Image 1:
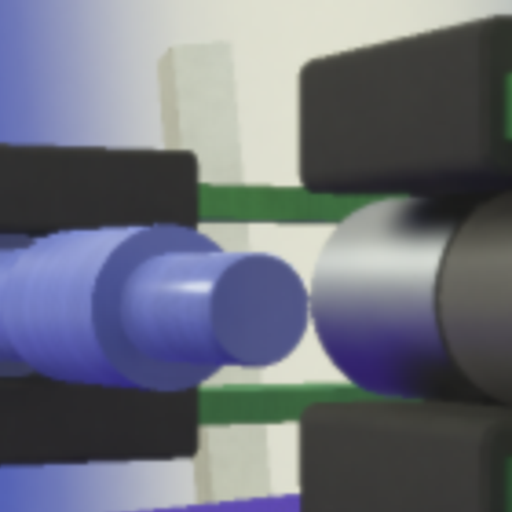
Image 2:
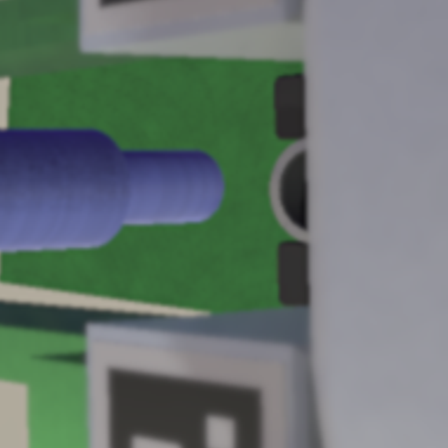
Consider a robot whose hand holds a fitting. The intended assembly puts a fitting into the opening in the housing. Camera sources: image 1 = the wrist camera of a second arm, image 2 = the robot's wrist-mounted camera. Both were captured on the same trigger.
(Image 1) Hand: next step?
Tilt the fitting's back end 2.9° farther from the camera, pivoting on its tip. Move the fitting 1 mm up in the image and 3 mm farther from the camera. Then guide it straight in.
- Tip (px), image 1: (260, 309)
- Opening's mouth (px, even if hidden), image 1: (400, 298)
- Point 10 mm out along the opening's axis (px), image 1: (347, 298)
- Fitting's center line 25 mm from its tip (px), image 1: (149, 307)
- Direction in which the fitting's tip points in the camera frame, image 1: [0.52, 0.01, -0.86]
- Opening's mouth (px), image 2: (314, 190)
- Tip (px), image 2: (197, 185)
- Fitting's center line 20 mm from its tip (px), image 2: (89, 187)
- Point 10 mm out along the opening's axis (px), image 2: (269, 191)
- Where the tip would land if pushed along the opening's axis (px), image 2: (297, 183)
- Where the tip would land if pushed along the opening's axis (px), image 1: (366, 310)
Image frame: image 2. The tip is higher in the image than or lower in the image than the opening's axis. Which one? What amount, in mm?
1 mm higher
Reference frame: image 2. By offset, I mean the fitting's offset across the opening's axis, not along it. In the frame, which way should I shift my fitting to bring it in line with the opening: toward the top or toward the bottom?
bottom
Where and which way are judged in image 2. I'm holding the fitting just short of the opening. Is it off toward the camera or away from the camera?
It's off away from the camera.
